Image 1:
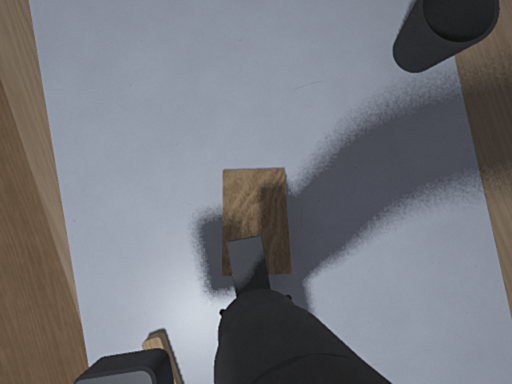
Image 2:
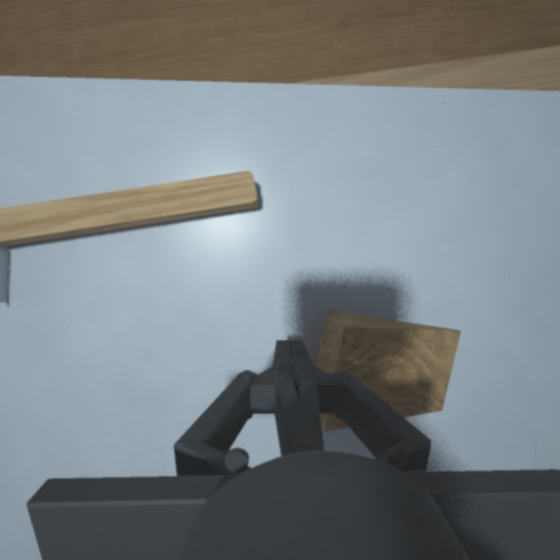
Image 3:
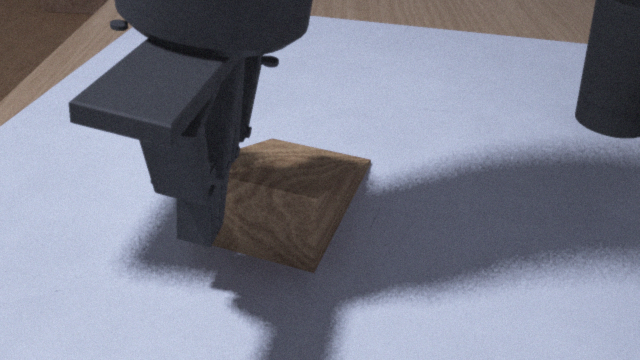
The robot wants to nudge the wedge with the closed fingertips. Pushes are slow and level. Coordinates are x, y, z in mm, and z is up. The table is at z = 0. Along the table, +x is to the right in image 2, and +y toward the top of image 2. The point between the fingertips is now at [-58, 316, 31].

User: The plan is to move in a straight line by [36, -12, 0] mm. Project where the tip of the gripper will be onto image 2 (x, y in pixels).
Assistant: [351, 370]

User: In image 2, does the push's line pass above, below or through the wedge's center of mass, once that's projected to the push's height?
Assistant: Through it

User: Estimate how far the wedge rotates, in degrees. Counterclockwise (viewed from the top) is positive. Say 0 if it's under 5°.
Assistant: 0

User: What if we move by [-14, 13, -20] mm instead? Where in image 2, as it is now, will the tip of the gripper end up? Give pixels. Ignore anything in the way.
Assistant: [264, 319]

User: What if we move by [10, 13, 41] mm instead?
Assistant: [322, 358]
